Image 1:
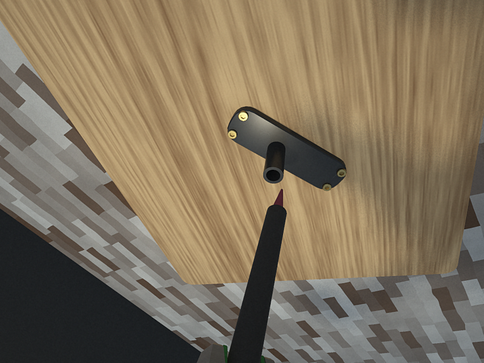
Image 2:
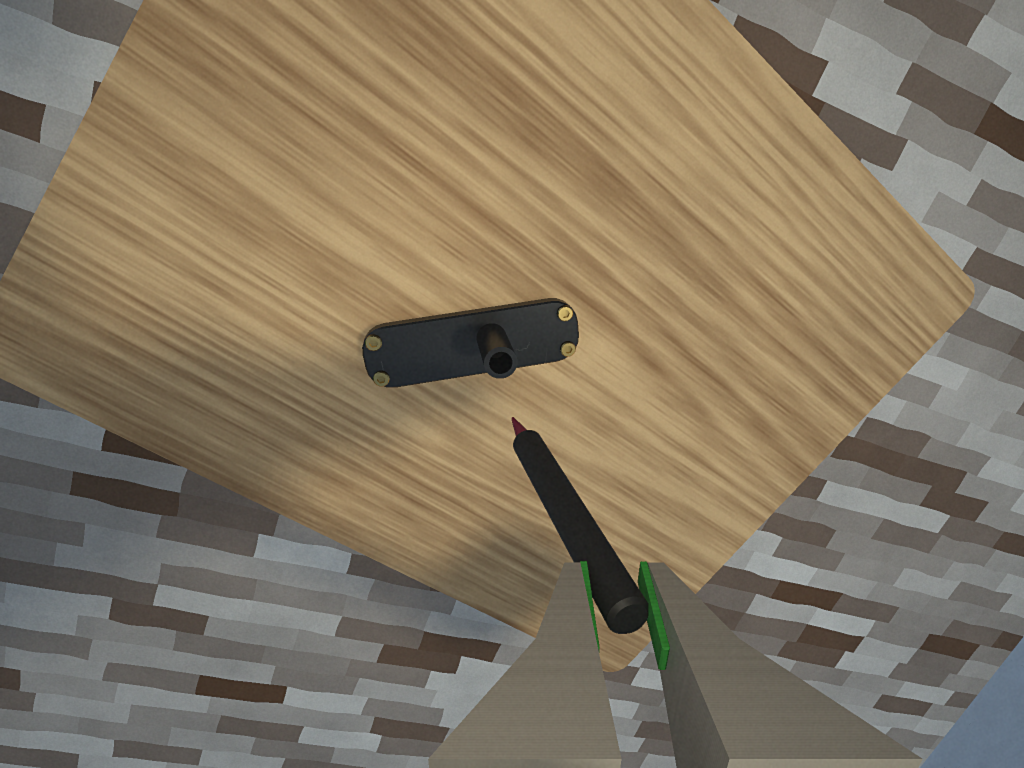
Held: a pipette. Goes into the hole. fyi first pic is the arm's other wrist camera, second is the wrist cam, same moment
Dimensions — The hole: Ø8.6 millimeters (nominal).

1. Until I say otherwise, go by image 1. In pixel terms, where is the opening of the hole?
(273, 175)
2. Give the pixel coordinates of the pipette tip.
(281, 189)
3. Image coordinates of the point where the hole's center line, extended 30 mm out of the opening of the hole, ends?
(268, 209)
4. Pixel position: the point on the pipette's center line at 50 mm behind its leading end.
(264, 266)
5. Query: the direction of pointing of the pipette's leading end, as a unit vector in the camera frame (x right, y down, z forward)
[0.24, -0.55, 0.80]
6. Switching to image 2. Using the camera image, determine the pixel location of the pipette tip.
(512, 418)
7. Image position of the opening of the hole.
(500, 362)
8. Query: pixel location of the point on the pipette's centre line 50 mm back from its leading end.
(559, 498)
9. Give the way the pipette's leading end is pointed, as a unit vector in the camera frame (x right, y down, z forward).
[-0.24, -0.37, 0.90]
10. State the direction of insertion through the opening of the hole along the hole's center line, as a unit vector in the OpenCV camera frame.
[-0.14, -0.37, 0.92]
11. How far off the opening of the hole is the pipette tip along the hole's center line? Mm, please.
24 mm
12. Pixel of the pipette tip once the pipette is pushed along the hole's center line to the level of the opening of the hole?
(503, 390)
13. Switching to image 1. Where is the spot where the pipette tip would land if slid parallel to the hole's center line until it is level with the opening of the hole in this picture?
(283, 163)
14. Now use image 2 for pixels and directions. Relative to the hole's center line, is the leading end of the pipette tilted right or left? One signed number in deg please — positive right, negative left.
-5.5
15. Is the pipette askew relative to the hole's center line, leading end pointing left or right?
Left
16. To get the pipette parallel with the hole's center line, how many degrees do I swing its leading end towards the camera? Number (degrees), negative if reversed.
-1.8
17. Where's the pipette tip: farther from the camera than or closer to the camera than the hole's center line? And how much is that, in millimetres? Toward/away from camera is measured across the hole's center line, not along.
Farther, 11 mm
